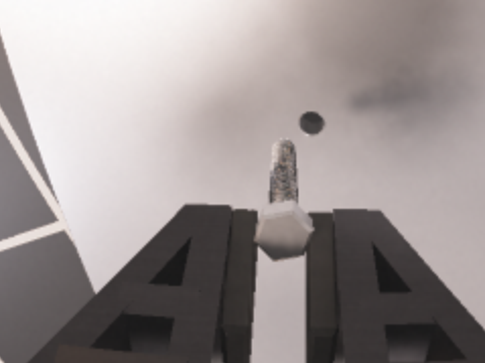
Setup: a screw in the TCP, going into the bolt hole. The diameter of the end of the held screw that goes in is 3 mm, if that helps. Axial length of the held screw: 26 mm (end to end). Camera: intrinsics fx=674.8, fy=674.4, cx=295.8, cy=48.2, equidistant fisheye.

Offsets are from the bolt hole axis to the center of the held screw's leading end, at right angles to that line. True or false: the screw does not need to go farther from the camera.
False
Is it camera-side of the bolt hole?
Yes.
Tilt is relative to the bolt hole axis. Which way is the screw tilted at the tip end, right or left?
Left
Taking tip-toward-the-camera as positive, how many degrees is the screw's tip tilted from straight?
-10 degrees
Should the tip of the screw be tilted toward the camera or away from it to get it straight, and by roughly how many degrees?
Toward the camera, 10°
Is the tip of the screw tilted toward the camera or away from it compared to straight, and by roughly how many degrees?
Away from the camera, 10°
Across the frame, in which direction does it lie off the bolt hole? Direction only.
left
